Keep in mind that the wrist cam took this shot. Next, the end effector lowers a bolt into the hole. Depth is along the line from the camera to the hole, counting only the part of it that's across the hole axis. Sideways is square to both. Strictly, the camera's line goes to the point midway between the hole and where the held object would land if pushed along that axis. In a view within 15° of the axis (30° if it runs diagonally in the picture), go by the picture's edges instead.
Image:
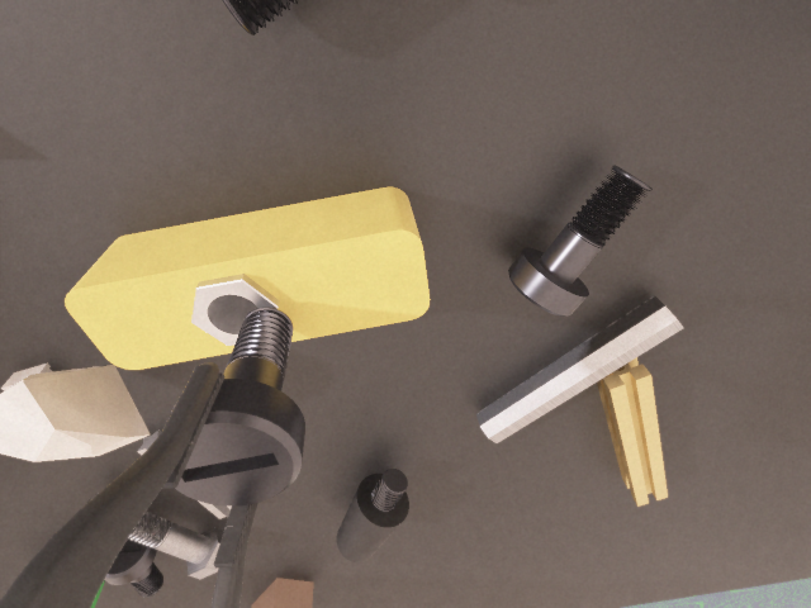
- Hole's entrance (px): [234, 315]
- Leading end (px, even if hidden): [268, 326]
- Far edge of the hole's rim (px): [229, 333]
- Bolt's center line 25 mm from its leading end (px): [253, 379]
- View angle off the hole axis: 40 degrees
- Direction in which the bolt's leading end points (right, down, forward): [-0.10, -0.52, 0.85]
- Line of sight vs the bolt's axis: 36 degrees
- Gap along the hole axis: 3 mm
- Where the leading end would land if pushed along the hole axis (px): [270, 320]
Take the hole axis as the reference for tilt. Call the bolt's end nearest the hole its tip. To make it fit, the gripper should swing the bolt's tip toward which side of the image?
Left
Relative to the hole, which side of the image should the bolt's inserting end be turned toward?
Left
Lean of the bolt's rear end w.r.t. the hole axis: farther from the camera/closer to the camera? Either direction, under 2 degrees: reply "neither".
Closer
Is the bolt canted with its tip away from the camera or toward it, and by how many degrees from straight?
Tip away from the camera, 5°
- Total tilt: 5 degrees
